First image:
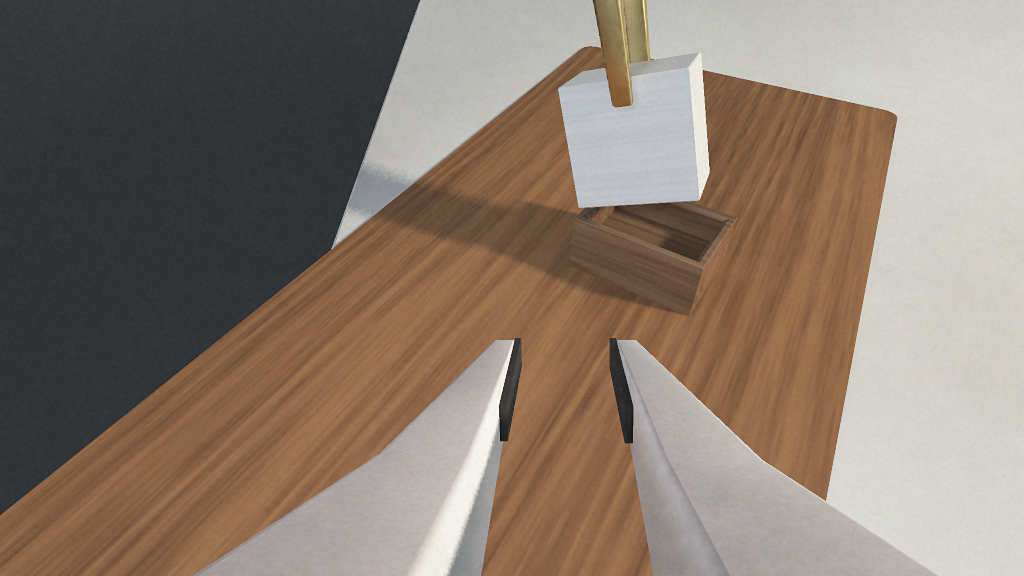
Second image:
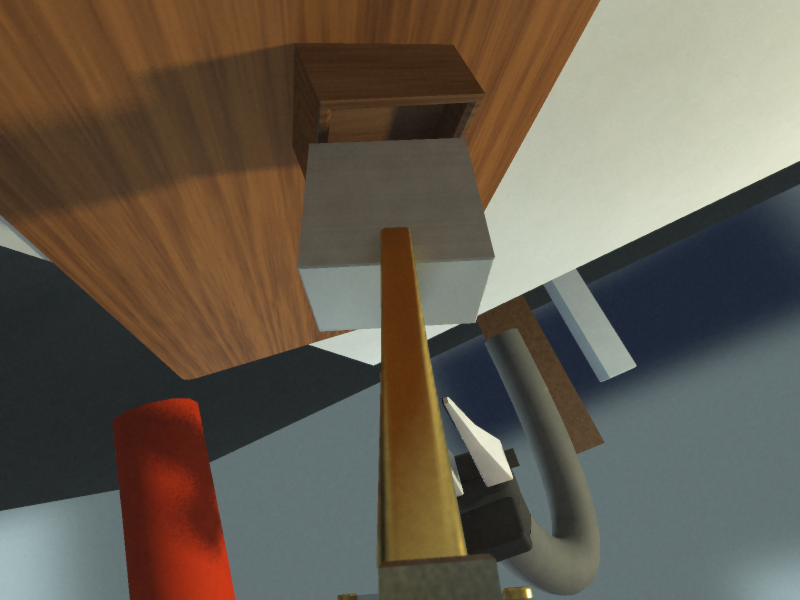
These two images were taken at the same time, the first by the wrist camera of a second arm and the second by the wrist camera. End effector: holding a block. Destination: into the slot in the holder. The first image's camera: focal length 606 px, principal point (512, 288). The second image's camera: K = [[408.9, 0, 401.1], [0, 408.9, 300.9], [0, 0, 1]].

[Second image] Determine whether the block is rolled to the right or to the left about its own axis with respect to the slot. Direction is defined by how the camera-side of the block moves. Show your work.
Across its leading end, its midline runs from (319, 183) to (458, 177)
Matched to the slot, that would run from (318, 170) to (454, 189)
So it's rolled about 13° to the left
=> left
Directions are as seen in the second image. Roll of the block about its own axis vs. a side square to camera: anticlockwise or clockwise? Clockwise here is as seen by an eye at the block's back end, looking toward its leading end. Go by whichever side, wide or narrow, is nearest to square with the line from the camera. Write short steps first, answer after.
Across its leading end, its midline runs from (319, 183) to (458, 177)
Square to the camera, that would run from (319, 185) to (458, 175)
So it's rolled about 2° clockwise
=> clockwise
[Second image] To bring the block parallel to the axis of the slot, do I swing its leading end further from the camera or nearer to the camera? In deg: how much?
nearer, 16 degrees
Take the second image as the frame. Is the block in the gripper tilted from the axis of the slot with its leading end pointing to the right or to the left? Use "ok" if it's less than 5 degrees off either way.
right
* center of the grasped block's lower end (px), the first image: (644, 190)
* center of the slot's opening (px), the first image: (656, 217)
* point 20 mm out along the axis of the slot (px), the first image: (663, 182)
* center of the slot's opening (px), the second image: (395, 148)
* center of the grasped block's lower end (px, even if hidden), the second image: (389, 180)
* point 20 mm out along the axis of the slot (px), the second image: (413, 186)
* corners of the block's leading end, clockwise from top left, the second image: (311, 143), (463, 138), (453, 210), (326, 216)
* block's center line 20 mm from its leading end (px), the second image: (391, 217)
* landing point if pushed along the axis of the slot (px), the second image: (376, 154)
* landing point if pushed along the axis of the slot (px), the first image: (640, 214)
